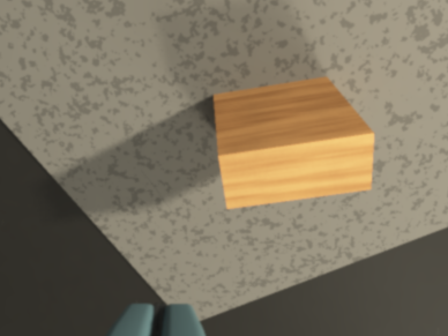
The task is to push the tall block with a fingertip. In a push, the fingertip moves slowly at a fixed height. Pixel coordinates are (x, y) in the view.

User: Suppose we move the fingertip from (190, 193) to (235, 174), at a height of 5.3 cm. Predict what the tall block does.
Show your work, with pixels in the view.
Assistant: In the view, it goes mostly right.
The center of mass is at (282, 135). Projected to the push's height, it's at (288, 152).
The push's line passes through the center of mass.
Pushing right, through the center of mass, slides it with almost no turn.
Answer: It slides along with almost no turn.
